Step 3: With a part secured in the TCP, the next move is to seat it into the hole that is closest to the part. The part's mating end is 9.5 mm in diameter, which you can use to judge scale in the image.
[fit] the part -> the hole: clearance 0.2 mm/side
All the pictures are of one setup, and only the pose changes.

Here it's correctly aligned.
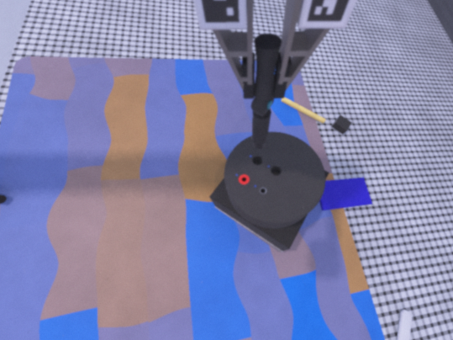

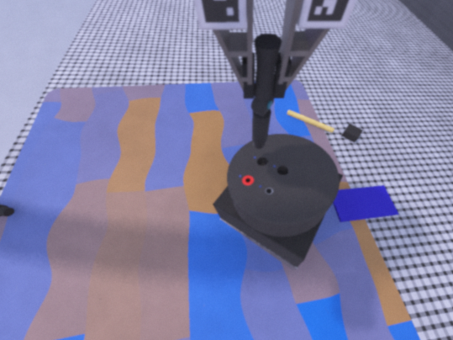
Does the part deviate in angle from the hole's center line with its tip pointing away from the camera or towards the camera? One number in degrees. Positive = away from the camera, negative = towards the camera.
9
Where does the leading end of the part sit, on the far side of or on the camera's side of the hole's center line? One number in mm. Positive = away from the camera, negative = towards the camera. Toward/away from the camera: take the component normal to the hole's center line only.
3
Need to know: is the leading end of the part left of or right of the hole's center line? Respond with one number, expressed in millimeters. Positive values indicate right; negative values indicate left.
-2
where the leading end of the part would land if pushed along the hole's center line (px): (259, 158)
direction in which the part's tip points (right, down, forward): [0.01, 0.41, 0.91]

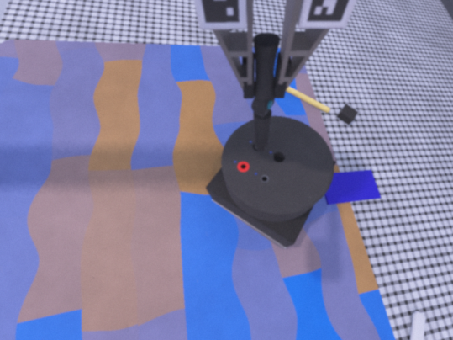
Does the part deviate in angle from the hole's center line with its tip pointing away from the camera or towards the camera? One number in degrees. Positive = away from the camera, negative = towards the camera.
-3
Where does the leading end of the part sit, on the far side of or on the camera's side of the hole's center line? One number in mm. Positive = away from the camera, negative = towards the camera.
-5
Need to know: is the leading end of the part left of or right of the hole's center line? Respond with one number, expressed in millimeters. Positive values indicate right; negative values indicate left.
2
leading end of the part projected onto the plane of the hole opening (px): (260, 151)
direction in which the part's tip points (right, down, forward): [0.03, 0.45, 0.89]

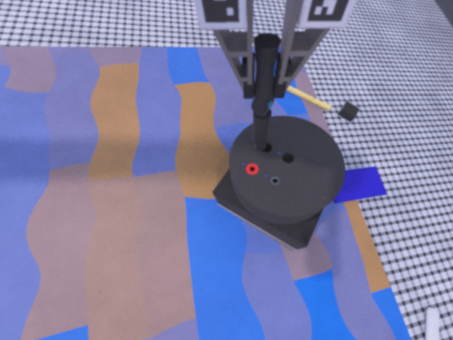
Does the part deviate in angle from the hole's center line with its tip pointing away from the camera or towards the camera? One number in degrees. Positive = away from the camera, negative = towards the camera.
-1
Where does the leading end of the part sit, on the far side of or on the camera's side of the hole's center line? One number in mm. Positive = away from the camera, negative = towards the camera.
-1
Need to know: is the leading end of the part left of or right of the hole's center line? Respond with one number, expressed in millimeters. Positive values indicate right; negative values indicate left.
-5
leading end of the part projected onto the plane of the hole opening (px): (259, 147)
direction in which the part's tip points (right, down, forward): [0.02, 0.43, 0.90]

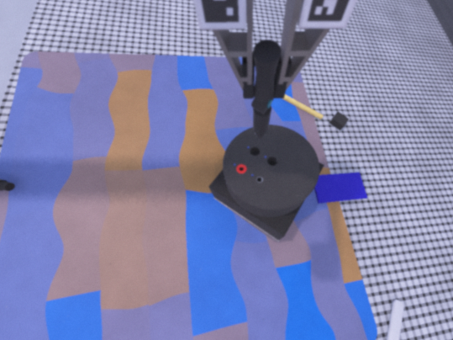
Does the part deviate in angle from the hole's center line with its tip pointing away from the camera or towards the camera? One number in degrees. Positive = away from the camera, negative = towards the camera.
12
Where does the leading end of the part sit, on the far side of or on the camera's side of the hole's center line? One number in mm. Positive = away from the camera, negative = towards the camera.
-1
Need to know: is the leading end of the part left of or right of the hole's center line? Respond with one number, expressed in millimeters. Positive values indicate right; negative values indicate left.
4
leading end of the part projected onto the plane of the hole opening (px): (258, 152)
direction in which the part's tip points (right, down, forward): [0.03, 0.20, 0.98]

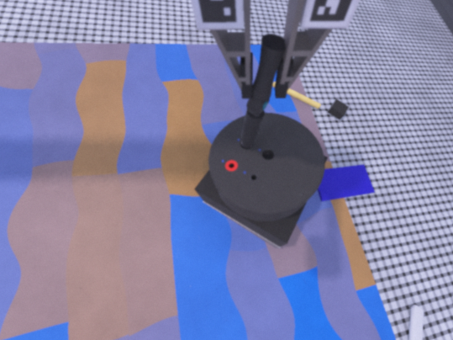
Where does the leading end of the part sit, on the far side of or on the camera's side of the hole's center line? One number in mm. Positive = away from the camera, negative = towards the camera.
-1
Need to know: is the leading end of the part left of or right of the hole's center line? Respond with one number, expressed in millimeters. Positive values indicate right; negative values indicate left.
0
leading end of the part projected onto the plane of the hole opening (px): (246, 145)
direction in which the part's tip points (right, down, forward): [-0.16, 0.40, 0.90]
